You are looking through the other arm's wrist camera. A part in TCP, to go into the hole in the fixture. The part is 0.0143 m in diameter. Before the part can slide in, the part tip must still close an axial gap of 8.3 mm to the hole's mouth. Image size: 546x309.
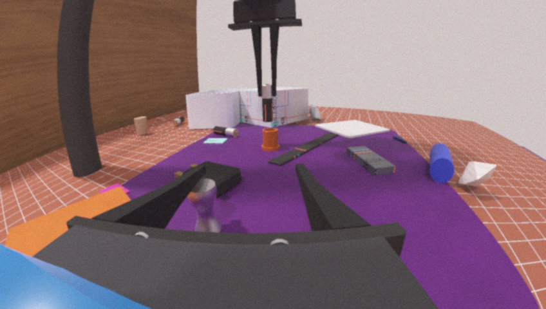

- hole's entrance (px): (270, 129)
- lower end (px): (267, 121)
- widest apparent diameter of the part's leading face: 10 px
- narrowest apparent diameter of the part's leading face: 2 px
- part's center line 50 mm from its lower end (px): (266, 84)
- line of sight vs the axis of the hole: 77°
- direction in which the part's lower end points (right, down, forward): [0.02, 0.95, 0.32]
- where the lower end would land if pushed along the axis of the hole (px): (268, 127)
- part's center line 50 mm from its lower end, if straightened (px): (266, 84)
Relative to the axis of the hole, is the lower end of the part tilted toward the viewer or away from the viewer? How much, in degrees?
0°
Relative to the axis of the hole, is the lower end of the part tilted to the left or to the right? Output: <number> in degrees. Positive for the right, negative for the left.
0
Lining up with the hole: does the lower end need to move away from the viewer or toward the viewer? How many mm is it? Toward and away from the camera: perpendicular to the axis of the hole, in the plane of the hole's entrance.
Hard to tell from this view: somewhere between 22.0 mm toward and 2.0 mm away. A closer look or another angle would help.
